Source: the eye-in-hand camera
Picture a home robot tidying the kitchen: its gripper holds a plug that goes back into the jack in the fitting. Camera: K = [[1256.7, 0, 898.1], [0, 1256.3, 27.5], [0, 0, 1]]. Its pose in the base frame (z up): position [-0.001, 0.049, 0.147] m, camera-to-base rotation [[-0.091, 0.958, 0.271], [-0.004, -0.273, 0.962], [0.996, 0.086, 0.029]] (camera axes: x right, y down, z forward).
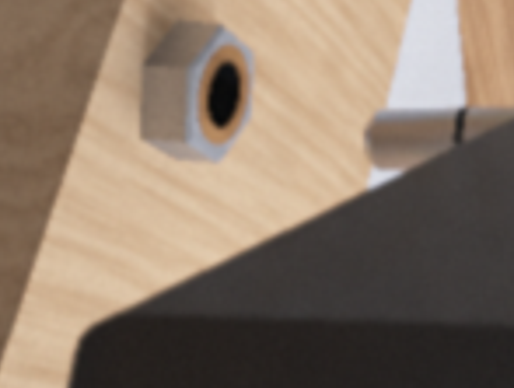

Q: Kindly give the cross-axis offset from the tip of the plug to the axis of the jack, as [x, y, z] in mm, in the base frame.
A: [-3.6, 0.1, 0.0]

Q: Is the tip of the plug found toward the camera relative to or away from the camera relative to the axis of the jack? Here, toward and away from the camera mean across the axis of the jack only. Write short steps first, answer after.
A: Tip at (370, 140), jack at (224, 94)
Gap along the axis ≈ 14.6 mm
Pushed straight in, it lands at (225, 128)
Its miss has a component of 6.4 px away from the camera
Scale that way ≈ 4.89 px/mm
Offset = 6.4 / 4.89 = 1.3 mm
Answer: away

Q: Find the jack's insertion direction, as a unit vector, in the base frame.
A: [0.00, 0.00, -1.00]

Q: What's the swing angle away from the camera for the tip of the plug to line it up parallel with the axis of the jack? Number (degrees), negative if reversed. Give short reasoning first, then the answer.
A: If it were straight, the plug would be seen about 69° from end-on
It's seen about 74° from end-on
Its rear end leans 74 - 69 = 5° away from the camera, so its tip points toward the camera
Answer: 5

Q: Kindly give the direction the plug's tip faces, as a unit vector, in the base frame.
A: [0.08, -0.11, -0.99]

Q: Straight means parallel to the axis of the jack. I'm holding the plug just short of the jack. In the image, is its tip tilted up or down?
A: Down

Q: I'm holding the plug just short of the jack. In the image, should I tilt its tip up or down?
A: Up

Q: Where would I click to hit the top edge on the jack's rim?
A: (229, 60)

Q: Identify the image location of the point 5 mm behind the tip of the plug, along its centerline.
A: (420, 139)

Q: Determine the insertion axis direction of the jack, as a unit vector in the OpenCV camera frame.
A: [-1.00, -0.09, -0.03]

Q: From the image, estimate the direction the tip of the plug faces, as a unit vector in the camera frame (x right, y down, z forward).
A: [-0.99, 0.02, -0.11]

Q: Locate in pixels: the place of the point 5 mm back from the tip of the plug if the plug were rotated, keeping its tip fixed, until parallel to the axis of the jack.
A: (419, 144)

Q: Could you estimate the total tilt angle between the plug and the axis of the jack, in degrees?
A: 8
